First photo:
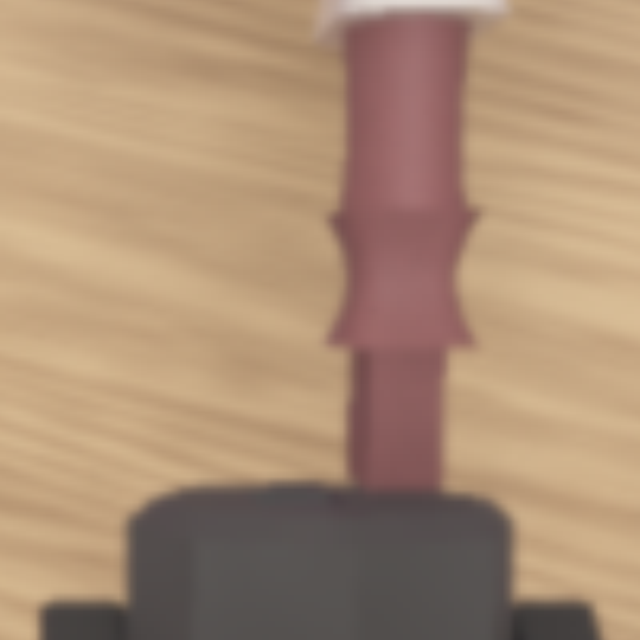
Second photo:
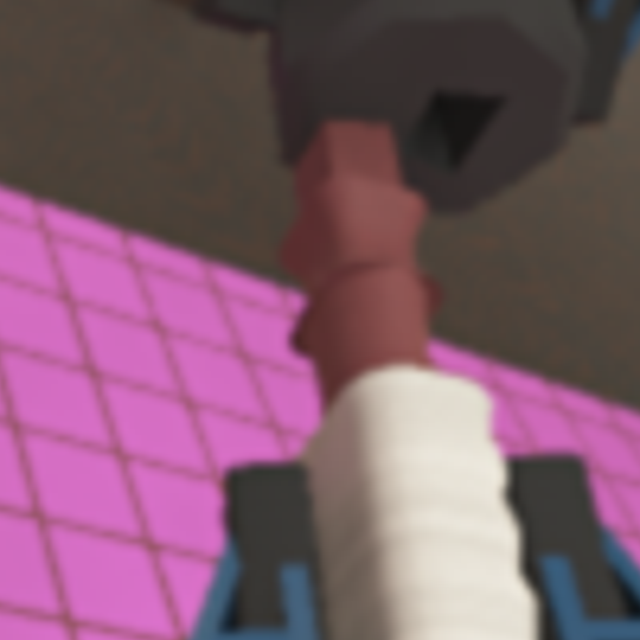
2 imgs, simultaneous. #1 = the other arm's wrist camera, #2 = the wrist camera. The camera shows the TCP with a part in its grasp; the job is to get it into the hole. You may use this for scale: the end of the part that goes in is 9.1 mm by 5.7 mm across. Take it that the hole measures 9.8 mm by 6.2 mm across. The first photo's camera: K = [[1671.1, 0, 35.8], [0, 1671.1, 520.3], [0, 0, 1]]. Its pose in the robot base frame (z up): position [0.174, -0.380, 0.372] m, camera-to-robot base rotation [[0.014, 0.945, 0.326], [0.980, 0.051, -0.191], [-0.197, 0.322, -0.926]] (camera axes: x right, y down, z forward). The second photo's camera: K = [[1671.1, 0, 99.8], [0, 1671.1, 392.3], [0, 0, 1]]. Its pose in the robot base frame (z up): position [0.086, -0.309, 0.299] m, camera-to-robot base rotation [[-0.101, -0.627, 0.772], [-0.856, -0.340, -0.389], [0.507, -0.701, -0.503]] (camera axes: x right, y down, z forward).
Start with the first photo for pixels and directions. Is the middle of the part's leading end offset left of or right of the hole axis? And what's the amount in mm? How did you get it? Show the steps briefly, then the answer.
Tip at (394, 484), hole at (294, 496)
Gap along the axis ≈ 0.4 mm
Pushed straight in, it lands at (394, 489)
Its miss has a component of 99.2 px right
Scale that way ≈ 13.81 px/mm
Offset = 99.2 / 13.81 = 7.2 mm
=> 7.2 mm right
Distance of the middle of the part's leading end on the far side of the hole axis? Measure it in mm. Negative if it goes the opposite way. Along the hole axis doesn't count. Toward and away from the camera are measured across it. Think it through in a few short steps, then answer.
The first photo: tip at (394, 484), hole at (294, 496)
The second photo: tip at (337, 152), hole at (448, 129)
Let g be the gap along the axis, d the offset away from the first photo's camera, and s the offset to the right in the first photo
s ≈ 7.2 mm
In the first photo it looks 1.1 mm out along the axis: 0.99 g + 0.11 d = 1.1
In the second photo it looks -9.9 mm across the axis (right is positive): -0.75 d - 0.66 s = -9.9
Solving: g = 0.3 mm, d = 6.9 mm
=> 6.9
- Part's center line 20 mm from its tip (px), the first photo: (401, 214)
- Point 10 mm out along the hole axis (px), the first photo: (297, 357)
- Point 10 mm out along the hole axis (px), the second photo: (466, 208)
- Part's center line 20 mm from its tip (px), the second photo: (364, 318)
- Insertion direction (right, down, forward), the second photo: [-0.02, -0.77, 0.64]
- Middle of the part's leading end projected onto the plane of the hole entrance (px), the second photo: (336, 150)
